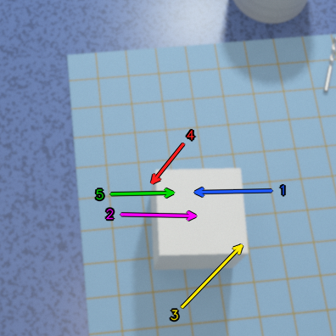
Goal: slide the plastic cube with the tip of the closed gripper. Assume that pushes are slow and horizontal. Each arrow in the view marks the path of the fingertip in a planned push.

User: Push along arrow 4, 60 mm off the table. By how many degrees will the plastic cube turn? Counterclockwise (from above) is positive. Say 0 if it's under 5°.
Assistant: 26
